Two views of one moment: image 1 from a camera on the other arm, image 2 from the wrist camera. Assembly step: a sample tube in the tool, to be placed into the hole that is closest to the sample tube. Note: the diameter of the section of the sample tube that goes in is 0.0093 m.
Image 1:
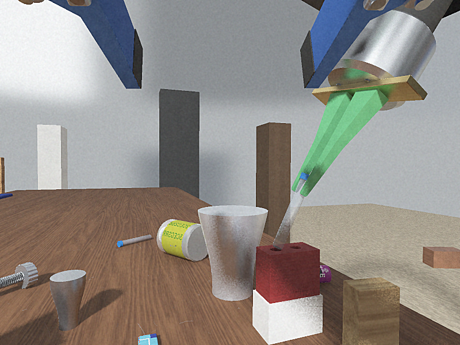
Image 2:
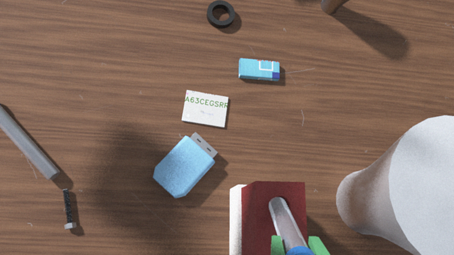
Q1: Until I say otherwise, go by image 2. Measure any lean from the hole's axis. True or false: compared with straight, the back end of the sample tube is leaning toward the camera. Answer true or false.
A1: true
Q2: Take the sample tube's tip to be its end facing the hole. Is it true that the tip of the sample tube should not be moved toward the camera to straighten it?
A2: No
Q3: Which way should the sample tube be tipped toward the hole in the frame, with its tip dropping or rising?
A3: dropping
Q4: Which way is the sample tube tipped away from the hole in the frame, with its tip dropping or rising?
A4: rising
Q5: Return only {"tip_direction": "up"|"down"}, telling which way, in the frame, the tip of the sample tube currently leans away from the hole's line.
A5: {"tip_direction": "up"}
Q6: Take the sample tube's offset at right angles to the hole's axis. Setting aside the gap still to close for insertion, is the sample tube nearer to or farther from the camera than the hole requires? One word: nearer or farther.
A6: nearer
